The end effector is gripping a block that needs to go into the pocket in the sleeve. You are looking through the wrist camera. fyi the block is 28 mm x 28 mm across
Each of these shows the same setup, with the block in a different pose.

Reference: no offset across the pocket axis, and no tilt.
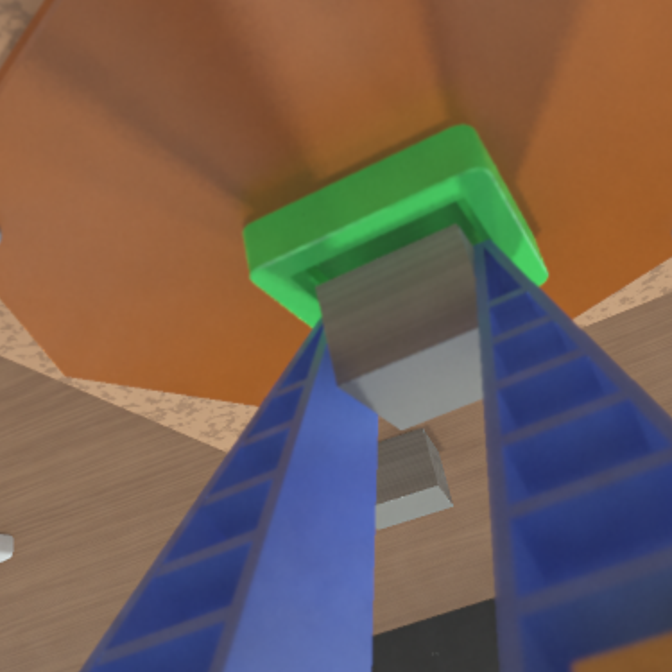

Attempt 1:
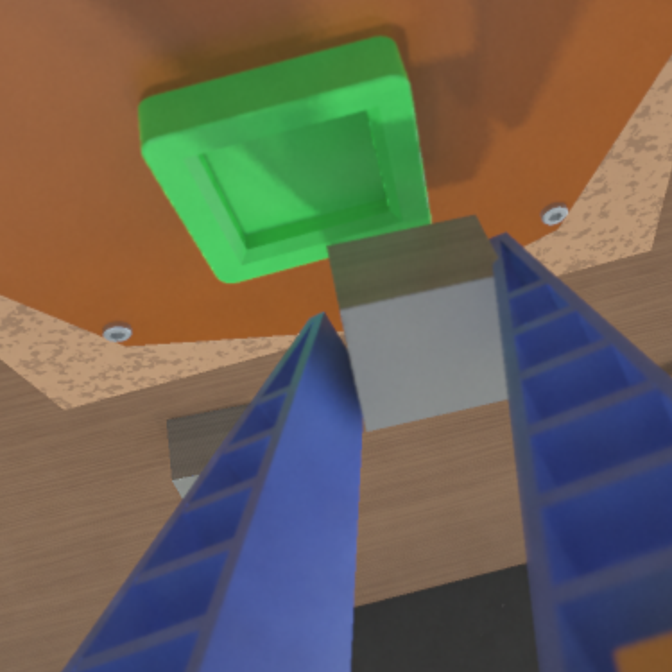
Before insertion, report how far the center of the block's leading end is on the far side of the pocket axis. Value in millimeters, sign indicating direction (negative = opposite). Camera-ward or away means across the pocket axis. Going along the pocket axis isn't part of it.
14.6
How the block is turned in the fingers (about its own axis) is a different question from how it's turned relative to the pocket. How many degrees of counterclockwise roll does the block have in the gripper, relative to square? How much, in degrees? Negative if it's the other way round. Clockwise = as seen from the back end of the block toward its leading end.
-19
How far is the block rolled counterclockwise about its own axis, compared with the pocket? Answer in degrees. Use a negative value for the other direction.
-4
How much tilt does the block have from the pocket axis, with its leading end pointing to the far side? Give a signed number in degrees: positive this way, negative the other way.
23
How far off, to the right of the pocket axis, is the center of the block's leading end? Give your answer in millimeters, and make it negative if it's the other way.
15.1
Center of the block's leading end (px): (410, 291)
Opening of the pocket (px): (303, 193)
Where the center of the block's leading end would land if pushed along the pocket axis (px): (390, 218)
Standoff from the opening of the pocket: 17.9 mm

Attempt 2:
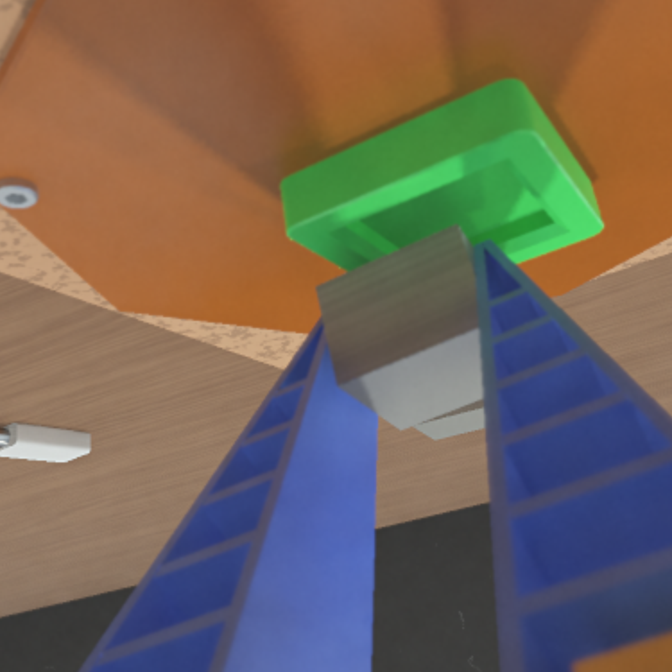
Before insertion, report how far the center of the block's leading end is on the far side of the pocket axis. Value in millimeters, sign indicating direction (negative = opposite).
7.7
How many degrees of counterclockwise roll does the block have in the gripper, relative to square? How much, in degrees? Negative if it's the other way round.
0
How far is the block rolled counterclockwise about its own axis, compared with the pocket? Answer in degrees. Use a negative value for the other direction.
-6
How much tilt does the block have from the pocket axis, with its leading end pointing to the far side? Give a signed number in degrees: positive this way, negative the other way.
7
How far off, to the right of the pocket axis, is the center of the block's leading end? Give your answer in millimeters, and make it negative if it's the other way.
-9.7
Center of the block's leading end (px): (413, 287)
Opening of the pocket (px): (455, 232)
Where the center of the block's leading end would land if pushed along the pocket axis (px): (408, 260)
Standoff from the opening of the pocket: 5.9 mm

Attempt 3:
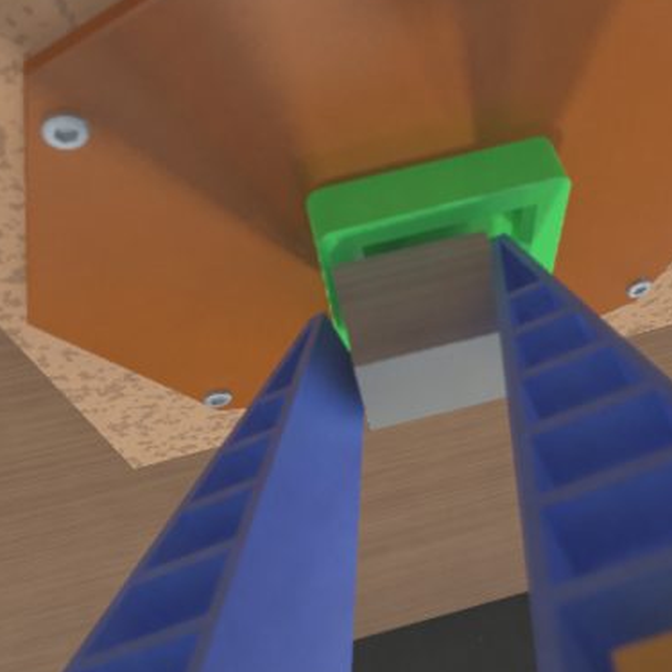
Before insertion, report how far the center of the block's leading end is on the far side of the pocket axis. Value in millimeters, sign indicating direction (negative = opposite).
-4.2
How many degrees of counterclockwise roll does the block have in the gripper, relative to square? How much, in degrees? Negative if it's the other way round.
-20
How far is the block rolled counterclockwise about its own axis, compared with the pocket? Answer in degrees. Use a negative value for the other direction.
1
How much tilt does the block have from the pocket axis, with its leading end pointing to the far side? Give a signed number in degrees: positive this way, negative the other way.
0
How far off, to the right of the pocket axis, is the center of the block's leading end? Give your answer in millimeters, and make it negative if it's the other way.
-6.8
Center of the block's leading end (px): (412, 288)
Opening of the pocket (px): (446, 277)
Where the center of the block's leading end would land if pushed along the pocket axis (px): (409, 278)
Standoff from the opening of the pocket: 2.3 mm

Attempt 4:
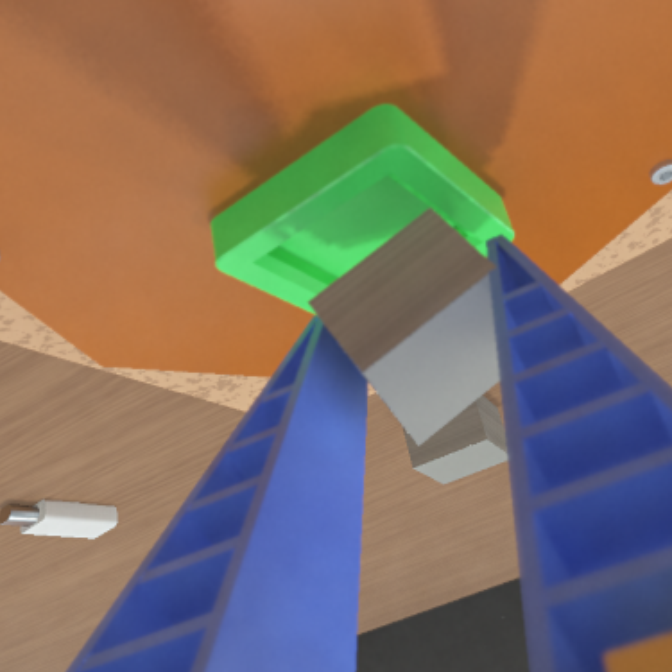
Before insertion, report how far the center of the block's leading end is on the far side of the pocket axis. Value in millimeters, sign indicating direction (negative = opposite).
-3.4
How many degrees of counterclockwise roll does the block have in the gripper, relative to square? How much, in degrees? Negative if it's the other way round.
-6
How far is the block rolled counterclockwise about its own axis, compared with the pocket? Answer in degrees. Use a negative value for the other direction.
-19
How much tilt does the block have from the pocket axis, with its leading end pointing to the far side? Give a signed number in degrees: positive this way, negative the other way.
14
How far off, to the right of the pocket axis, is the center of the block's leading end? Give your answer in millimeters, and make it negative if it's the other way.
2.2
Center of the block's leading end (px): (395, 297)
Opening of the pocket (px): (372, 251)
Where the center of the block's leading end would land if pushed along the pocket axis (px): (380, 240)
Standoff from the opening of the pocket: 13.7 mm

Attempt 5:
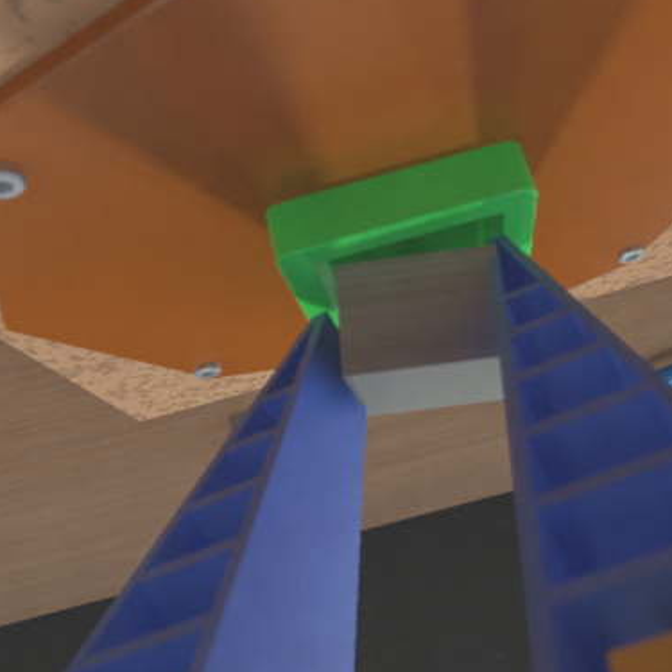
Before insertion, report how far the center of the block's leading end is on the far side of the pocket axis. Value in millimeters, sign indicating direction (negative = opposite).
-2.3
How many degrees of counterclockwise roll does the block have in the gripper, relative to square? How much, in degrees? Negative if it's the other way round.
-15
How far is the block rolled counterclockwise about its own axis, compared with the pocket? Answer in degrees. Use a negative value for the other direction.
1
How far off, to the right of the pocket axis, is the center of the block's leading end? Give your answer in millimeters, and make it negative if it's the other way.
0.3
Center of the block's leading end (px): (420, 285)
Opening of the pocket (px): (416, 276)
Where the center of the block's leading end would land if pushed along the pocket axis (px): (416, 271)
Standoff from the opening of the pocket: 3.0 mm

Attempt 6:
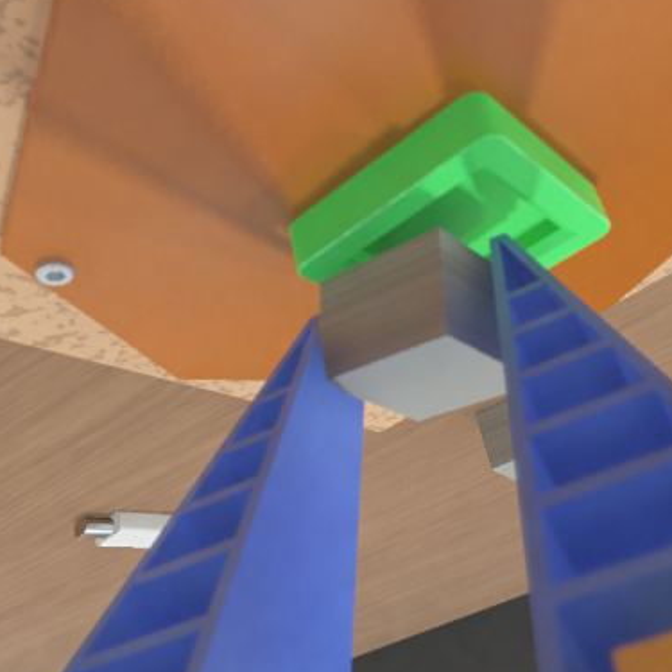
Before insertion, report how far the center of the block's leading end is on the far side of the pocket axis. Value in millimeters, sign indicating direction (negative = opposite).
0.5
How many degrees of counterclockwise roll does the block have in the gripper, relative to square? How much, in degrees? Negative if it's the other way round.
16
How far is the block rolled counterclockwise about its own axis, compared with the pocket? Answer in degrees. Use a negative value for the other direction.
1
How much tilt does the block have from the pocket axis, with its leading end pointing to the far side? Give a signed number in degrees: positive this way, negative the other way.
-1
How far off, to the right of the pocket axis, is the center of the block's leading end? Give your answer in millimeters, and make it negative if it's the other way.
-8.5
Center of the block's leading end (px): (424, 283)
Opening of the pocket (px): (460, 250)
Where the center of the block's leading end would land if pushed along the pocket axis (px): (419, 265)
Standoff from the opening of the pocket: 4.3 mm
